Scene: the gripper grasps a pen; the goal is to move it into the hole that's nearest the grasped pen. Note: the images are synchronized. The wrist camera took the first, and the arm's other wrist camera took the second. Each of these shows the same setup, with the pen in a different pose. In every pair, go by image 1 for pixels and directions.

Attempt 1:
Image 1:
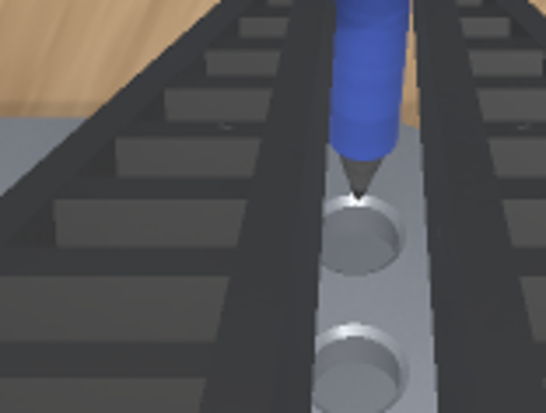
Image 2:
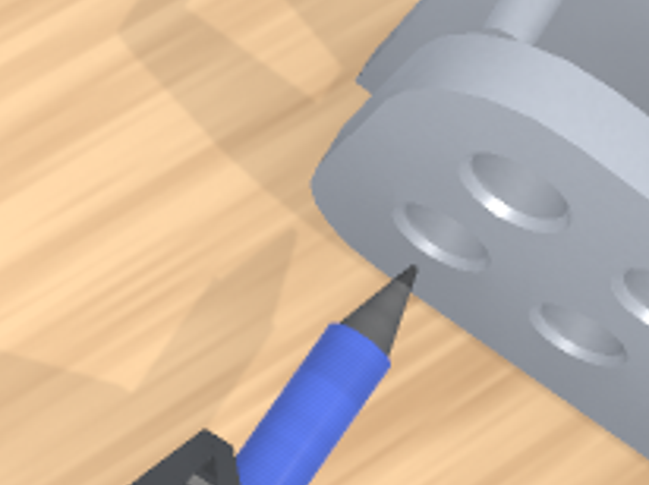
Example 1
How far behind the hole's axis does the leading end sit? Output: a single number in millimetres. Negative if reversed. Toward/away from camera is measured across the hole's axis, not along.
+2.8

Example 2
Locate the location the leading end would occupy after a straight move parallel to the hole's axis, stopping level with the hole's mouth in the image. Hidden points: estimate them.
[358, 216]

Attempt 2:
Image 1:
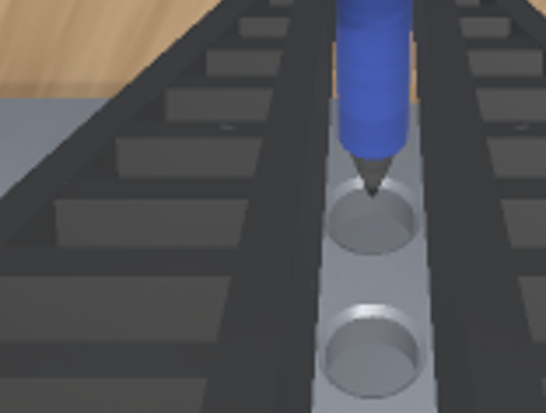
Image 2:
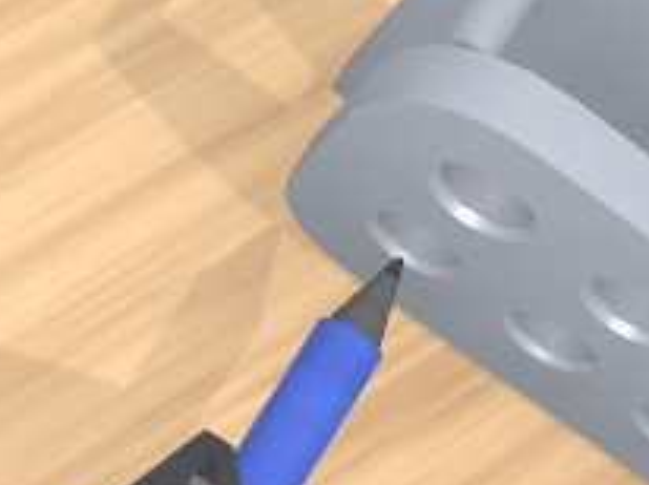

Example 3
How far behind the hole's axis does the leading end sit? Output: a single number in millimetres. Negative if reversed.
+2.2

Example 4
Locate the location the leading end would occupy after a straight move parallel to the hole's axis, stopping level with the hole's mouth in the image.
[372, 200]

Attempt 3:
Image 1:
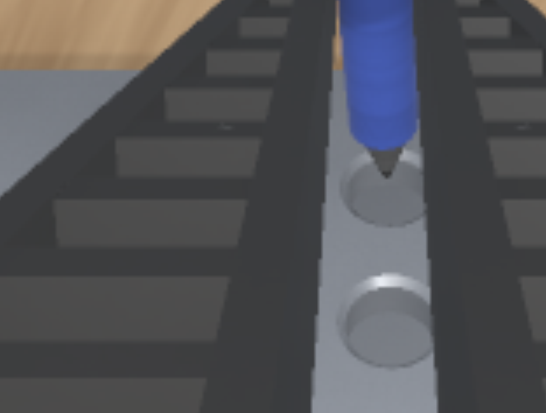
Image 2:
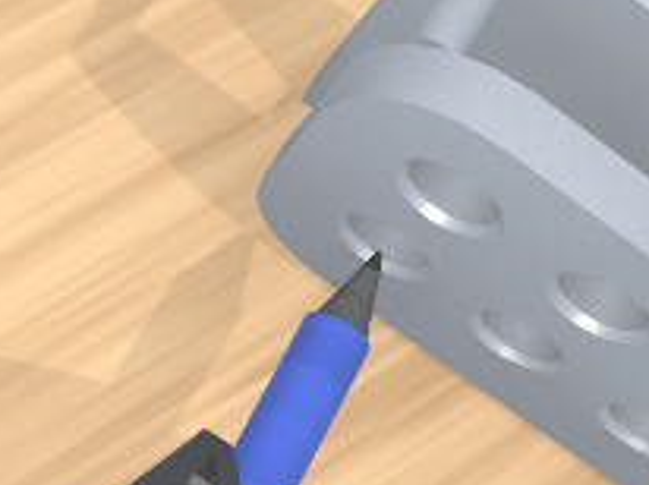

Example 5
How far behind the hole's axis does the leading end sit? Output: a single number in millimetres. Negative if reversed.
+1.5

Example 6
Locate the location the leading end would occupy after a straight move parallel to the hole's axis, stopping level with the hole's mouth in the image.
[387, 177]

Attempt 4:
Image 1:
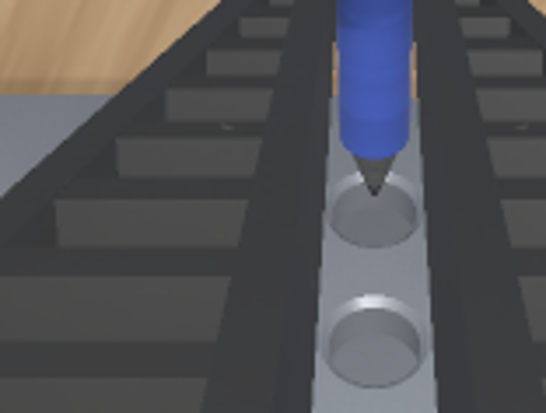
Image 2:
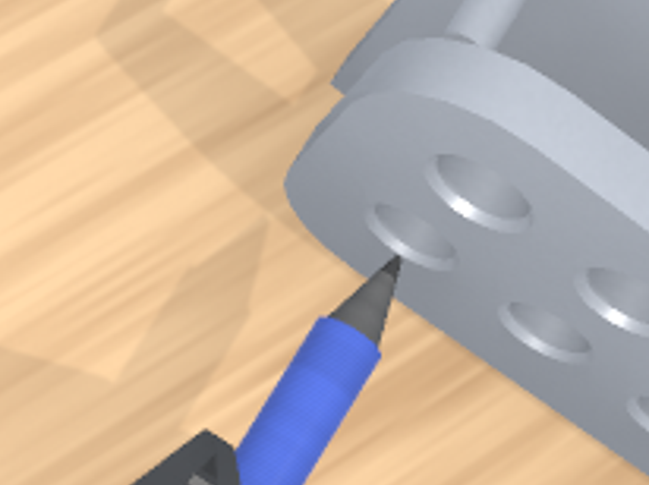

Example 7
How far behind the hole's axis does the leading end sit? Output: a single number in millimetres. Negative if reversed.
0.0

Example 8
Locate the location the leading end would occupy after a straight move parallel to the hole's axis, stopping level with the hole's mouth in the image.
[374, 208]

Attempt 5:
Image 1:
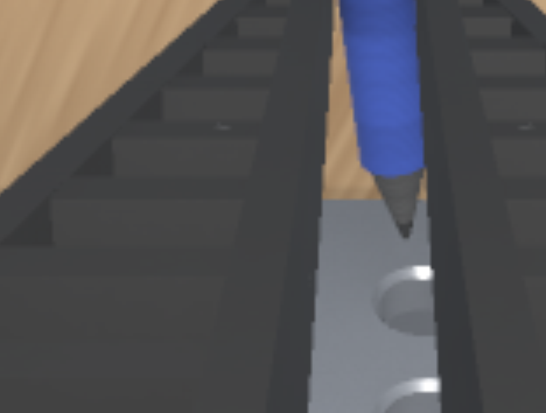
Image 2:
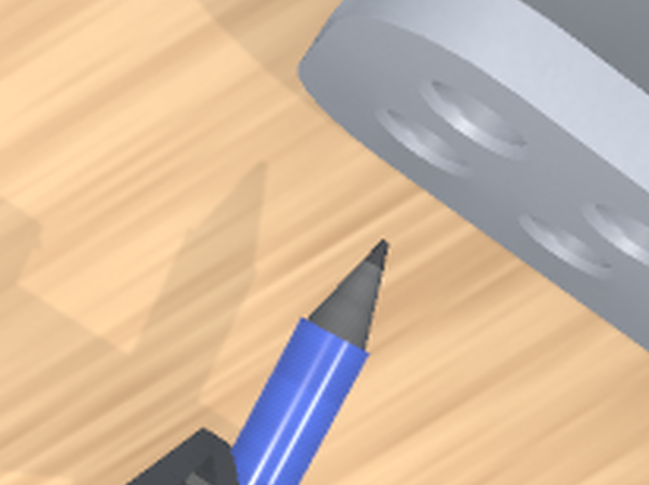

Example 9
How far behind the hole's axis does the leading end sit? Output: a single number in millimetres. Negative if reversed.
-1.6

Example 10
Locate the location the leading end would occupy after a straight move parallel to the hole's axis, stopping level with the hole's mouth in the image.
[405, 308]
